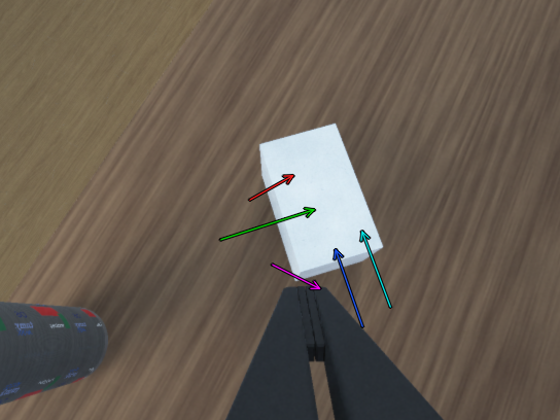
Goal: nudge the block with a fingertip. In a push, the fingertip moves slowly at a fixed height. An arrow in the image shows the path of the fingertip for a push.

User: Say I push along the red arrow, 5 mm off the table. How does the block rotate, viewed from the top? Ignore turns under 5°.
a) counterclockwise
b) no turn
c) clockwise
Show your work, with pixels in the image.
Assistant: The push goes from (249, 199) to (292, 175).
In the image, it goes mostly right.
The center of mass is at (314, 206). Projected to the push's height, it's at (311, 215).
The push's line passes above the center of mass.
Pushing right, above the center of mass, turns it clockwise.
Answer: c
